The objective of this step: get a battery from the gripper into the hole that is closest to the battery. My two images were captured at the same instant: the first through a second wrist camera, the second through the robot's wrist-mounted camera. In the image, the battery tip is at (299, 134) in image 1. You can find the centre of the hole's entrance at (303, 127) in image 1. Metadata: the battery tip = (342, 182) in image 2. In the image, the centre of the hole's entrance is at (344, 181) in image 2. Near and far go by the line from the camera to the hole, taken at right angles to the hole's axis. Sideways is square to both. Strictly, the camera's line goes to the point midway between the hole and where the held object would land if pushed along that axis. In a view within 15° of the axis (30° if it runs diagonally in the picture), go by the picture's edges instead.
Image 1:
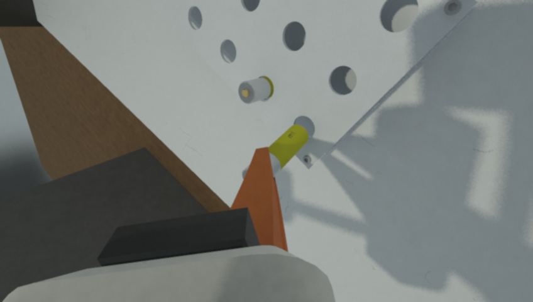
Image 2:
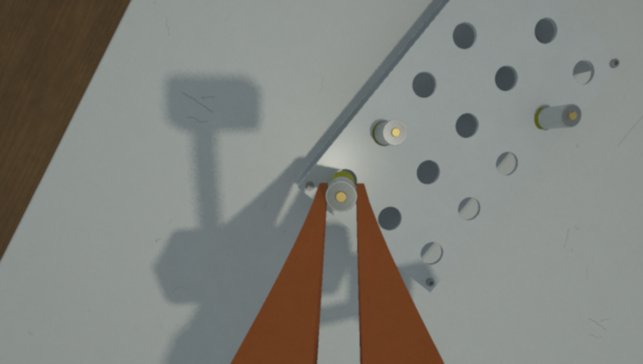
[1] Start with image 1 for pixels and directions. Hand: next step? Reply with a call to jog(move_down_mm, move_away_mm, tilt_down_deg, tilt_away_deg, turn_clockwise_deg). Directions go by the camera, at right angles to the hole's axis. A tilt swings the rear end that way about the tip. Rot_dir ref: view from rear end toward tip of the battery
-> jog(-2.1, -1.7, -9, -6, 0)

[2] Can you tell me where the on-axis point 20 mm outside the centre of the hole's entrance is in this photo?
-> (287, 137)

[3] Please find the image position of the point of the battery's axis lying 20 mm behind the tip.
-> (282, 150)

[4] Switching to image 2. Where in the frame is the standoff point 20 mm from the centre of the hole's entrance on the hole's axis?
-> (351, 185)

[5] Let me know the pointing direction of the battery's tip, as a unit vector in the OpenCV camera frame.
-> [0.08, -0.13, 0.99]

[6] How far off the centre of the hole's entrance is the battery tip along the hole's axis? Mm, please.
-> 6 mm

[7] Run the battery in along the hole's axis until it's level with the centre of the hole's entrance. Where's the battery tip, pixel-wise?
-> (340, 181)

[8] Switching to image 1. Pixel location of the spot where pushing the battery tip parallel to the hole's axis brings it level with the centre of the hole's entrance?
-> (303, 131)
